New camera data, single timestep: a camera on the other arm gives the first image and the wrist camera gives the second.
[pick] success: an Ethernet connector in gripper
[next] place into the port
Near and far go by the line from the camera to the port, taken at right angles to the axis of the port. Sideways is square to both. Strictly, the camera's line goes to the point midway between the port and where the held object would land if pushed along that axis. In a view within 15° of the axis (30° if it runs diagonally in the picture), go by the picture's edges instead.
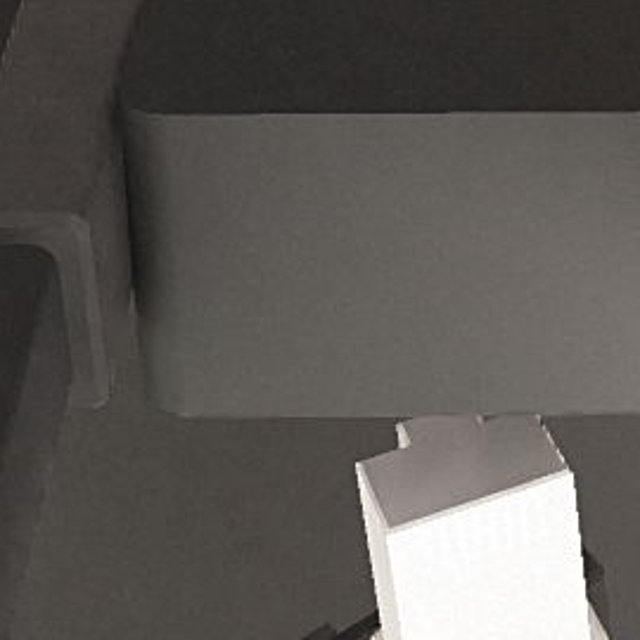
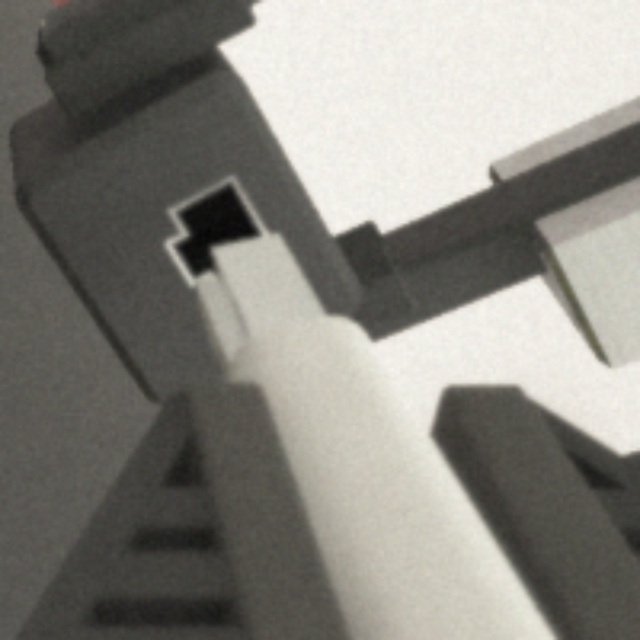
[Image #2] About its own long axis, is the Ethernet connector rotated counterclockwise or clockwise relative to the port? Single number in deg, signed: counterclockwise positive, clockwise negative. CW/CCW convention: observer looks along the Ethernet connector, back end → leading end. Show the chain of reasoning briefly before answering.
Across its leading end, its midline runs from (208, 296) to (294, 277)
Matched to the port, that would run from (212, 306) to (291, 266)
So it's rolled about 18° clockwise
Final answer: -18
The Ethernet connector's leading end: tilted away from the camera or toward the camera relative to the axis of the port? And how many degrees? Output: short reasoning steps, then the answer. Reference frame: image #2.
Leading end at (251, 286)
30 mm back along its center line: (366, 519)
If it were straight, that would be at (353, 490)
The difference has a component of 33.4 px away from the camera
At about 10.68 px/mm, that's 33.4 / 10.68 = 3.1 mm
Its back end leans asin(3.1 / 30) = 6° that way, so its leading end points toward the camera
Final answer: 6° toward
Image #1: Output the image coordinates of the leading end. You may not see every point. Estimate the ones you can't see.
(462, 465)
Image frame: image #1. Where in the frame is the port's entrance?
(463, 317)
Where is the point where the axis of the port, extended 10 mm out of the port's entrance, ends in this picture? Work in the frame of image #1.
(463, 455)
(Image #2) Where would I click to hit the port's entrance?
(227, 238)
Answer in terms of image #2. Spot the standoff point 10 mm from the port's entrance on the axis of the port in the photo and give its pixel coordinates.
(250, 283)
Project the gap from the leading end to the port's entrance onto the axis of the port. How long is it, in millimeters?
10.7 mm
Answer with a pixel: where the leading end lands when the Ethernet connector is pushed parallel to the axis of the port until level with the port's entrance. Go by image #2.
(227, 237)
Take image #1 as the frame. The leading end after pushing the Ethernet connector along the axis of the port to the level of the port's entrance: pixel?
(462, 317)
